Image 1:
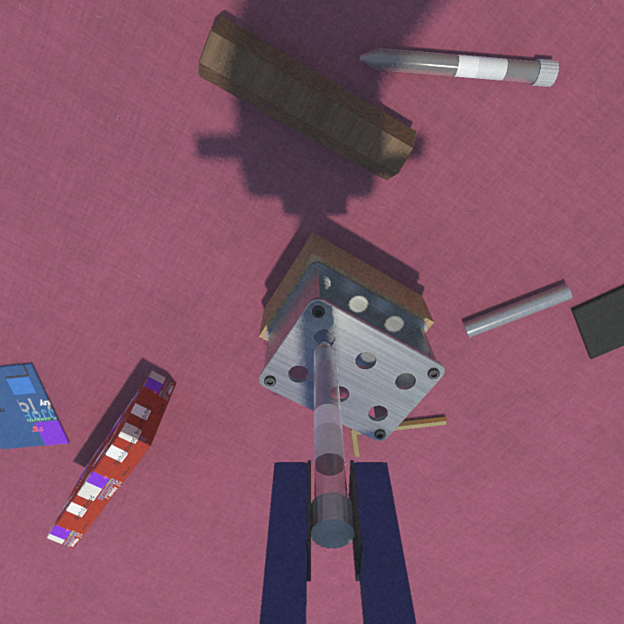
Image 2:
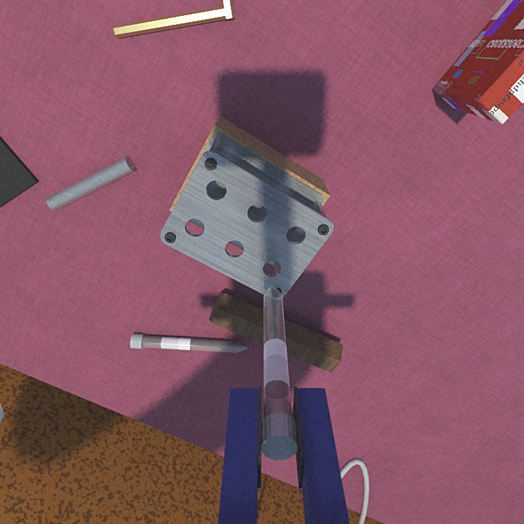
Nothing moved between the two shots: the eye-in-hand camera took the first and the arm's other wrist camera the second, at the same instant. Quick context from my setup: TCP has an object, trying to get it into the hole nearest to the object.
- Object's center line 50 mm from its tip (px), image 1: (327, 419)
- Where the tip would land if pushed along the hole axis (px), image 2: (272, 276)
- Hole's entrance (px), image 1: (324, 338)
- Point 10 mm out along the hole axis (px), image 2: (272, 278)
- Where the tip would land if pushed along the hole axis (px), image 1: (324, 329)
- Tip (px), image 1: (324, 343)
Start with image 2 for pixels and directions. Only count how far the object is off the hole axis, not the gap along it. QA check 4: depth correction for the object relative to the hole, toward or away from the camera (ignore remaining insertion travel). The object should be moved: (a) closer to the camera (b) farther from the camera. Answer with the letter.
a
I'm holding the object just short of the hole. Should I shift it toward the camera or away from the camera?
I should shift it toward the camera.
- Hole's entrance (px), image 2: (272, 269)
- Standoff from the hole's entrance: 11.8 mm
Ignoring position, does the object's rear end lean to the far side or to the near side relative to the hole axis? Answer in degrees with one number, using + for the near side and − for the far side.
0
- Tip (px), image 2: (272, 288)
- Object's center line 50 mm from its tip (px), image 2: (275, 352)
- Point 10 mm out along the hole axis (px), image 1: (324, 350)
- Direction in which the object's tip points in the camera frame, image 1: [0.00, -0.47, 0.88]
